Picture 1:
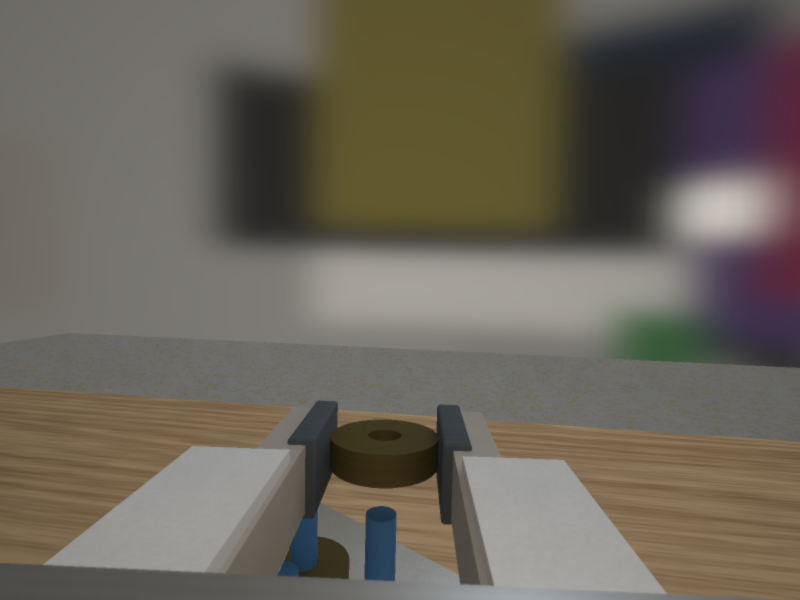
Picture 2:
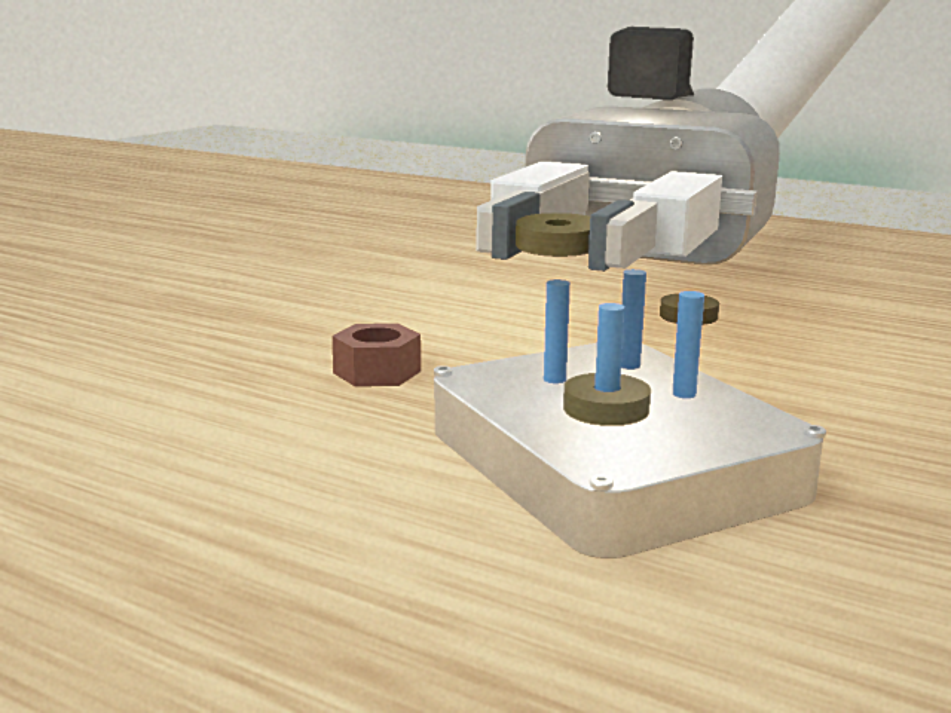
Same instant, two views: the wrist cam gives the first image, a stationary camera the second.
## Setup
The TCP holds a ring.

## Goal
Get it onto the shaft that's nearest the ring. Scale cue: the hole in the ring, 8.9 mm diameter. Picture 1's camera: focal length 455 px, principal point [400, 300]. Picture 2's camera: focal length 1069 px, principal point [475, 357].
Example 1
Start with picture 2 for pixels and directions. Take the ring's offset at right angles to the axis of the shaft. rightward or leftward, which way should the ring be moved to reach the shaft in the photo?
rightward

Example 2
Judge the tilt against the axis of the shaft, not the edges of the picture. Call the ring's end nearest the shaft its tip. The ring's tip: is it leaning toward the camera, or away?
away

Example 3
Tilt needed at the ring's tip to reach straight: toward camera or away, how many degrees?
Toward, 2°

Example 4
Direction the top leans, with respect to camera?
Toward the camera.
